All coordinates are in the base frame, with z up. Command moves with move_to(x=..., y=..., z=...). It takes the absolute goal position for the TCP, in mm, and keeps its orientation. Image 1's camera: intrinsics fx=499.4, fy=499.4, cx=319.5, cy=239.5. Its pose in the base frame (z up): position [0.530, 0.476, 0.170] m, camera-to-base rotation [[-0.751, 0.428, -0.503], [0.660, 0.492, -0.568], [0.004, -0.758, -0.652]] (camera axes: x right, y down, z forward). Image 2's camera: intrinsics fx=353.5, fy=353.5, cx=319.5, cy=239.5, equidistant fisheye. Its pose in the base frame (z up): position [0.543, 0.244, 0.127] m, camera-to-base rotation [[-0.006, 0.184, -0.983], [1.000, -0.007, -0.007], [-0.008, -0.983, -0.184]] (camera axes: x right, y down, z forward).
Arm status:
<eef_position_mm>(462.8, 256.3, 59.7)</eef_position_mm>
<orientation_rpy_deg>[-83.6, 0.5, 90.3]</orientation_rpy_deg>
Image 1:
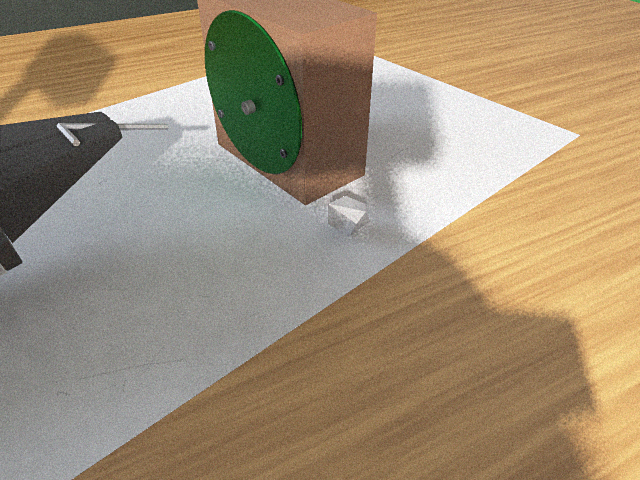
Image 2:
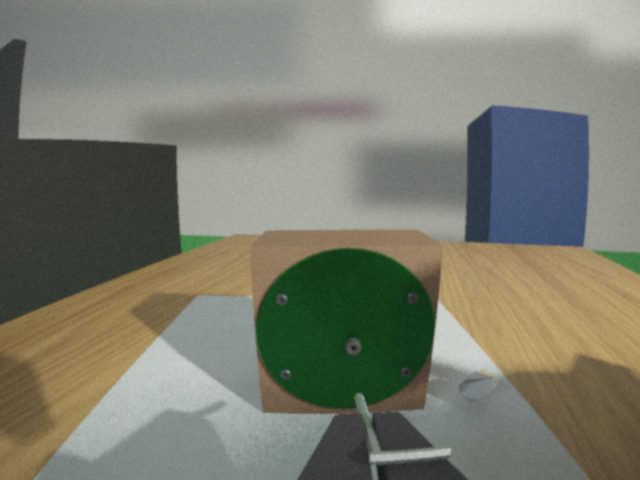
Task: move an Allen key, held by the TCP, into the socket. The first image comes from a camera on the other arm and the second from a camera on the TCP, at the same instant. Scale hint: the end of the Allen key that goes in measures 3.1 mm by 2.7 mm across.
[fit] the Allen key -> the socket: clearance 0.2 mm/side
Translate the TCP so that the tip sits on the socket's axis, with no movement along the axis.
move_to(x=462.8, y=257.9, z=55.7)
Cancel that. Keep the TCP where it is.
move_to(x=462.8, y=256.3, z=59.7)
